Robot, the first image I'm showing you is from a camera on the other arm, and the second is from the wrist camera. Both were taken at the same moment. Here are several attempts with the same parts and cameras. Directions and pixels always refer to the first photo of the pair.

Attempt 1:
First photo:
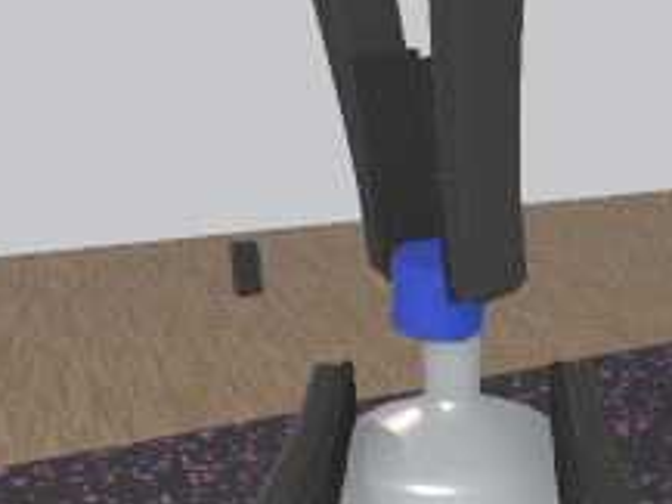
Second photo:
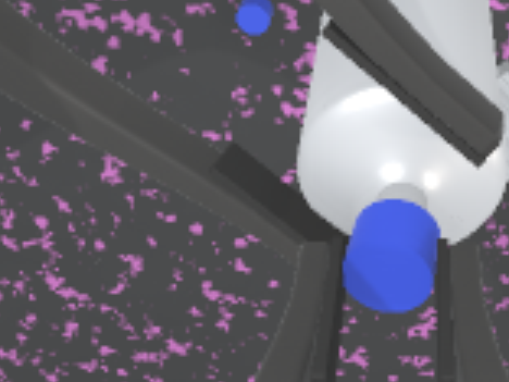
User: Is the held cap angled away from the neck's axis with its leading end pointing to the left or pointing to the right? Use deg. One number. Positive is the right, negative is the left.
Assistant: -4

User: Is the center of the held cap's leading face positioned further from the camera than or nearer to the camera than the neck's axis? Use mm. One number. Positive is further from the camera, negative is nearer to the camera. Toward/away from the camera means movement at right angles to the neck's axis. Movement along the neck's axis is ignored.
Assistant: -3

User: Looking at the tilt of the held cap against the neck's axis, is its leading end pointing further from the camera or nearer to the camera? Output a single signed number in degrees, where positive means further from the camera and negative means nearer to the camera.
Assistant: 7
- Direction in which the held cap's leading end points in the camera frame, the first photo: [-0.07, 0.89, 0.44]

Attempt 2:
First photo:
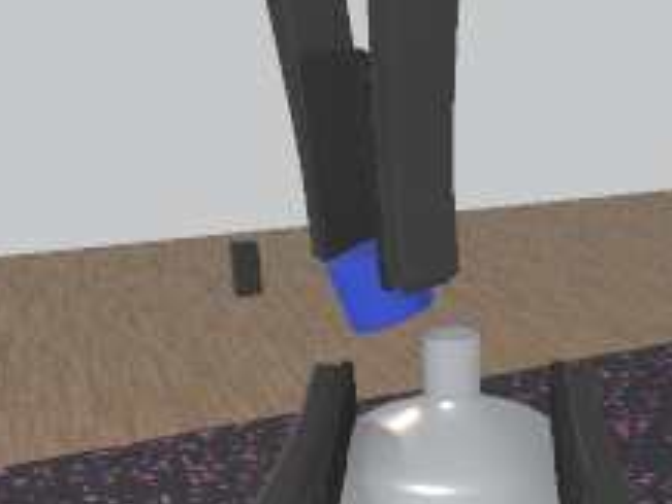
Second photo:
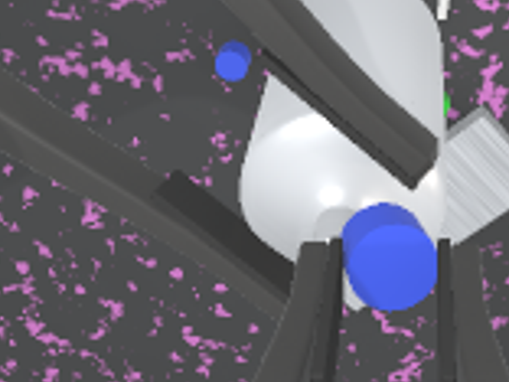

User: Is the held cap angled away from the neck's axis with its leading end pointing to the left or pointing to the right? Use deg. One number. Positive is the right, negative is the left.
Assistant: 20

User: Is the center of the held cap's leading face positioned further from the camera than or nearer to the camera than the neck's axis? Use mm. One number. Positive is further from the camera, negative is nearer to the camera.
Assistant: 4
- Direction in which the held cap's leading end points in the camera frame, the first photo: [0.34, 0.88, 0.33]

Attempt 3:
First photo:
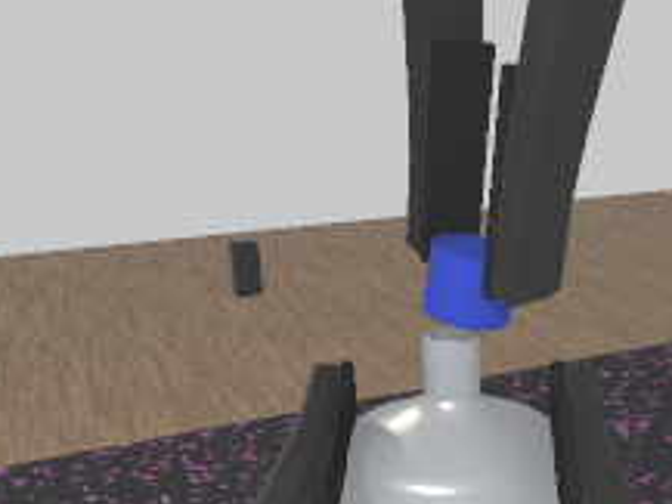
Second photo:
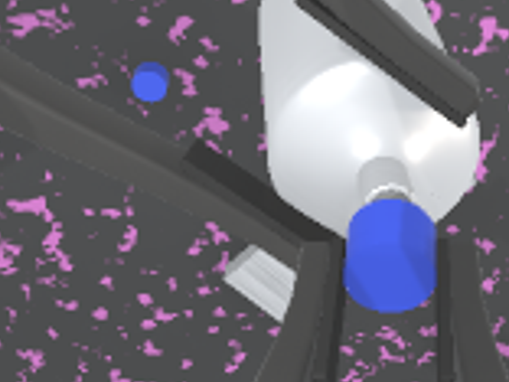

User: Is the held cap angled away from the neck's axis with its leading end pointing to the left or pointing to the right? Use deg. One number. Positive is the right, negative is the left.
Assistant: -10

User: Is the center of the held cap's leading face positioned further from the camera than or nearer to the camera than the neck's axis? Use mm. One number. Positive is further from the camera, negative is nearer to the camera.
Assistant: 2

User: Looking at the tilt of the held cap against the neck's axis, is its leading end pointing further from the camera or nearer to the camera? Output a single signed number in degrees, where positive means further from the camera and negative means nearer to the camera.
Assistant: 4
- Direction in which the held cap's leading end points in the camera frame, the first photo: [-0.18, 0.90, 0.40]

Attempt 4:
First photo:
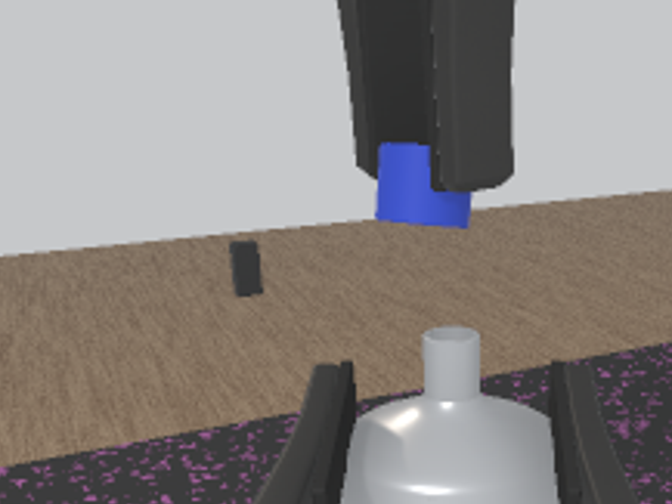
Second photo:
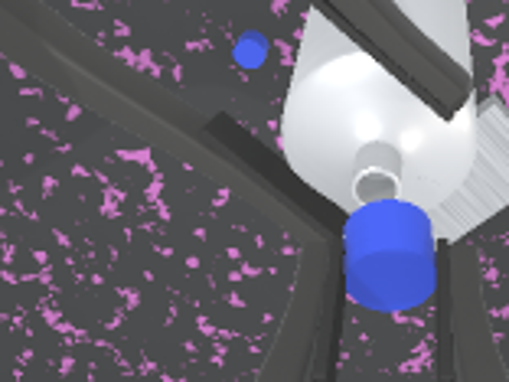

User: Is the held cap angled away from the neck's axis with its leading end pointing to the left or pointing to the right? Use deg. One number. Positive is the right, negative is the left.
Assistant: -6

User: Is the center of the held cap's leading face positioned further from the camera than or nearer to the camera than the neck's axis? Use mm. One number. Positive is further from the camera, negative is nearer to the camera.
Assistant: 0

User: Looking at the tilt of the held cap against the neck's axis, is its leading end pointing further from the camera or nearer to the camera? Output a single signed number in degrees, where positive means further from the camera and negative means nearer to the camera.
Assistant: -9
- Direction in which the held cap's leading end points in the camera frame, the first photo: [-0.09, 0.98, 0.18]
